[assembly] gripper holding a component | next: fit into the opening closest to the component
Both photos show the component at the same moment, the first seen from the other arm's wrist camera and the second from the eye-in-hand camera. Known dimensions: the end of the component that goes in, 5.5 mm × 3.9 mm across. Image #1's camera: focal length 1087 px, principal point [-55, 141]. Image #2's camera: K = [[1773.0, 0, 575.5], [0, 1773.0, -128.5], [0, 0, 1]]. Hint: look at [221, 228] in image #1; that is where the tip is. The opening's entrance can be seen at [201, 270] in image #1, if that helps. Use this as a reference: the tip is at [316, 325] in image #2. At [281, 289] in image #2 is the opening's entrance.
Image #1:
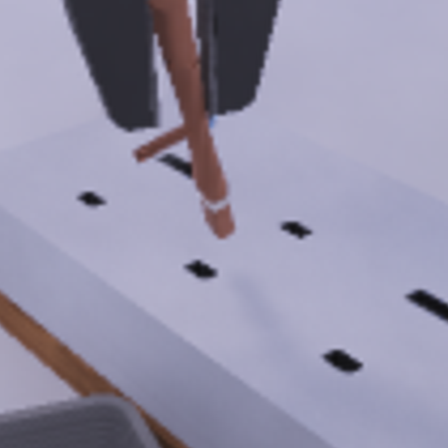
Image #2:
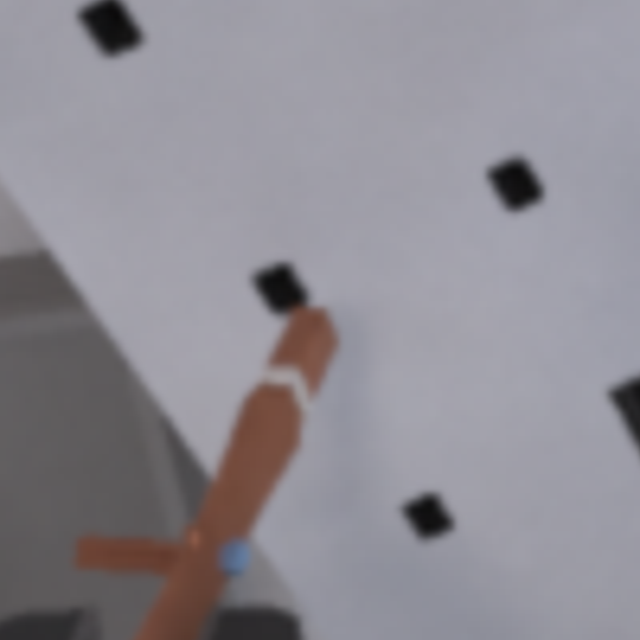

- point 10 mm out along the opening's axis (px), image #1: [205, 227]
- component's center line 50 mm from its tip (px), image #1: [172, 27]
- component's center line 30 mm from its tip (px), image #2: [196, 583]
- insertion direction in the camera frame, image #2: [-0.10, -0.38, 0.92]
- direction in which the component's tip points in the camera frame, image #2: [0.22, -0.52, 0.82]
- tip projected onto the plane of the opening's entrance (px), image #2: [319, 275]
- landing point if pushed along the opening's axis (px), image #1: [218, 264]
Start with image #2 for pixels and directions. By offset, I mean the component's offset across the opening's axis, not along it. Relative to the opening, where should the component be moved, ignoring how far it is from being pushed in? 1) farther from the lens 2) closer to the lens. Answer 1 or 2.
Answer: 1
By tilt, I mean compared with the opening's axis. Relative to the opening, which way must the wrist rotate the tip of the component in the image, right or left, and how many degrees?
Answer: Left, 17 degrees
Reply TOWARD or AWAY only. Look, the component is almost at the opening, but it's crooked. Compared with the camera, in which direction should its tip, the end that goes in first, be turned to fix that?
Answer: AWAY
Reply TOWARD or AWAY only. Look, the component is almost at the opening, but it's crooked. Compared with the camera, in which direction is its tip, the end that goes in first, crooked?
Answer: TOWARD
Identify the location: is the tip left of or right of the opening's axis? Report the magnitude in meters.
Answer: right, 0.0038 m
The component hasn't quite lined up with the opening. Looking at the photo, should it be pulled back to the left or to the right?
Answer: It should be pulled back to the left.
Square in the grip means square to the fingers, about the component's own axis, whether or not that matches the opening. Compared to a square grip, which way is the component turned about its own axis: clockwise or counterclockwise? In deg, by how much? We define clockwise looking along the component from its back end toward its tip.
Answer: Can't tell exactly from this view: probably between 4° counterclockwise and 38° counterclockwise. I'd look again from closer, or from another side.
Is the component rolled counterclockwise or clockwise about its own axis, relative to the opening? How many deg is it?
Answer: Unclear from this view: probably between 35° clockwise and 0°. I'd look again from closer, or from another side.
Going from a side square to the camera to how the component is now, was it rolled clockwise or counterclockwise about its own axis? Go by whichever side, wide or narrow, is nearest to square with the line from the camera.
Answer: counterclockwise
